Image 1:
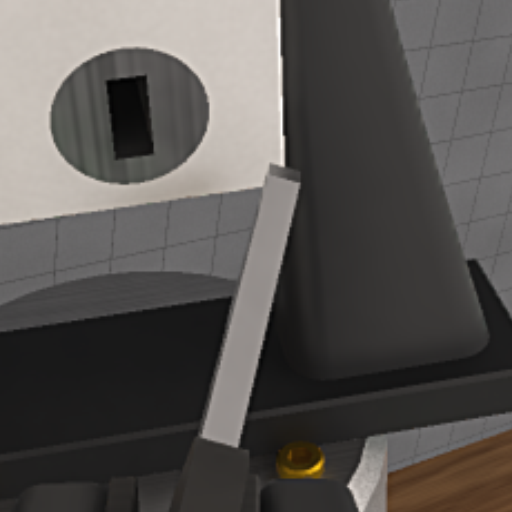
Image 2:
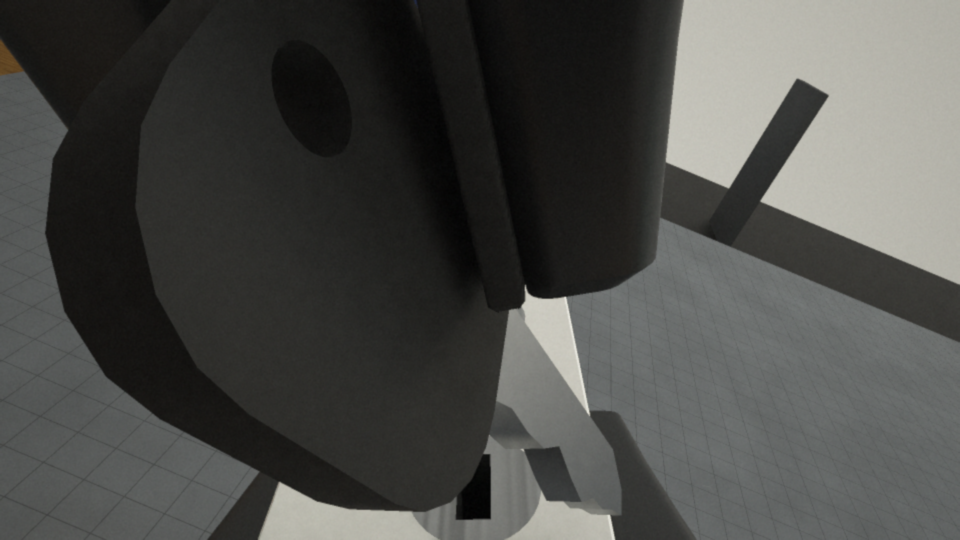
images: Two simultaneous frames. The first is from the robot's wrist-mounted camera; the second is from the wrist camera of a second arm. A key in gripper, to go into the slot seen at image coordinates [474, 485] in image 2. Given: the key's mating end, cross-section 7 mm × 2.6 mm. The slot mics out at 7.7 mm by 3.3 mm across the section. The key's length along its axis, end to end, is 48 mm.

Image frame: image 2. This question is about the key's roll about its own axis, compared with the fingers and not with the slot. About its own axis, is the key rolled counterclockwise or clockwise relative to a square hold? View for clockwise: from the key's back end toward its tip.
clockwise
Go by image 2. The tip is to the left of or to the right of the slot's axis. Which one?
right
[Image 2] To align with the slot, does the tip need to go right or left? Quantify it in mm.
left, 12.1 mm
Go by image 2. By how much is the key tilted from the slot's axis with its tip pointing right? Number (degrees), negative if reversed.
+21.2
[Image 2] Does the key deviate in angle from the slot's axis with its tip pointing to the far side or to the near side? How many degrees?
far side, 20.4°
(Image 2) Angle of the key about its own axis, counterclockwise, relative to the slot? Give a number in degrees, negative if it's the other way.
-13.1
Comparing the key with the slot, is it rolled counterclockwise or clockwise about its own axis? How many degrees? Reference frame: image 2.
clockwise, 13.1°
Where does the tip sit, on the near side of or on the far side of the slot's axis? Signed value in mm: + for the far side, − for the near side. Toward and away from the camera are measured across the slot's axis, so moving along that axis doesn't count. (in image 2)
-3.8
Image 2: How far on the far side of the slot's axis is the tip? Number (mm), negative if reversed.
-3.8
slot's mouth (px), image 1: x=130, y=117
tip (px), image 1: x=282, y=174
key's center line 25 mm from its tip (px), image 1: x=214, y=448
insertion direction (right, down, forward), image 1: [-0.19, -0.56, 0.81]
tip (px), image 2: x=606, y=502
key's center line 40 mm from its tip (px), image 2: x=333, y=180
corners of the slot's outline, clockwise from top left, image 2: x=458, y=454, x=490, y=454, x=491, y=519, x=455, y=520
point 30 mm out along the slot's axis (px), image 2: x=460, y=204
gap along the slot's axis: 3.9 mm
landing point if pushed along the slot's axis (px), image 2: x=602, y=530
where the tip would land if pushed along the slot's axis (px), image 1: x=273, y=149
